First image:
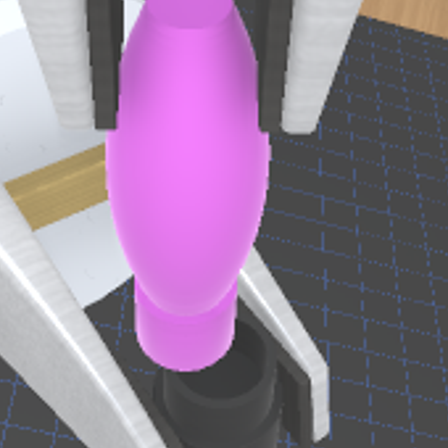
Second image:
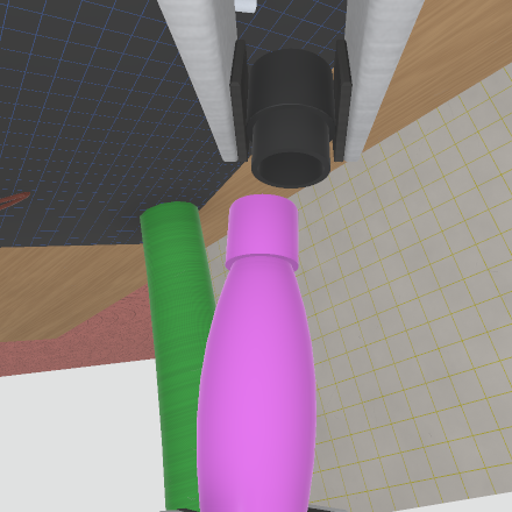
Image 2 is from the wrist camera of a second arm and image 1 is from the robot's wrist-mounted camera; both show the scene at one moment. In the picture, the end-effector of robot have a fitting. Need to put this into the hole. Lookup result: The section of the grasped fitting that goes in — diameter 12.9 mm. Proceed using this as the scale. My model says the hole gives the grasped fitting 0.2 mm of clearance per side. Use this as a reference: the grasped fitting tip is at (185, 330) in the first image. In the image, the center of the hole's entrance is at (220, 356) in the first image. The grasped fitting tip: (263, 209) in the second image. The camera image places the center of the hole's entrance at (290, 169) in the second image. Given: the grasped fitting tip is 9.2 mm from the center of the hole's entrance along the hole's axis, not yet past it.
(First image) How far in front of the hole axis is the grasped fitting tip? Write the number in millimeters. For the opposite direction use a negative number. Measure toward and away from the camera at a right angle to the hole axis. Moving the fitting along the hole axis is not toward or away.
2
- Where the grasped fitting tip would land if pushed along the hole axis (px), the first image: (184, 366)
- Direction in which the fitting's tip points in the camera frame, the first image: [-0.02, 0.70, 0.71]
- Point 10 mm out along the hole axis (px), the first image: (222, 316)
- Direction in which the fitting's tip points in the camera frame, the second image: [0.00, -0.86, 0.52]
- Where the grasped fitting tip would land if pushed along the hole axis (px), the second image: (265, 167)
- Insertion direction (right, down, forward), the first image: [-0.02, 0.70, 0.71]
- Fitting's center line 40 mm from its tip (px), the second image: (255, 458)
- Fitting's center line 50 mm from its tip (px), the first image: (188, 50)
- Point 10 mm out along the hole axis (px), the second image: (290, 215)
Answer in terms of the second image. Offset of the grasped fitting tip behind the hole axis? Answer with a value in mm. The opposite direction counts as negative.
-1
